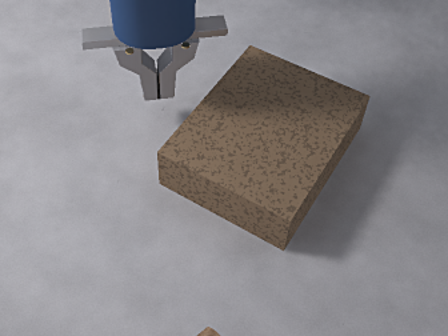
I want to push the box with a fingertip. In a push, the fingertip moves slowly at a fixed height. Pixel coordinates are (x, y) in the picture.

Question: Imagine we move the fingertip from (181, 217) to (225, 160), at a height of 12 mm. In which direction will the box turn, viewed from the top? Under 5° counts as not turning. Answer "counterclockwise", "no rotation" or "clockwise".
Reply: clockwise

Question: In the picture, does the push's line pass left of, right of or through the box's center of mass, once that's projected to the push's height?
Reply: Left of it

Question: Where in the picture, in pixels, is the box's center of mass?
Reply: (265, 139)

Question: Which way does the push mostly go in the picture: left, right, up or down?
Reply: up
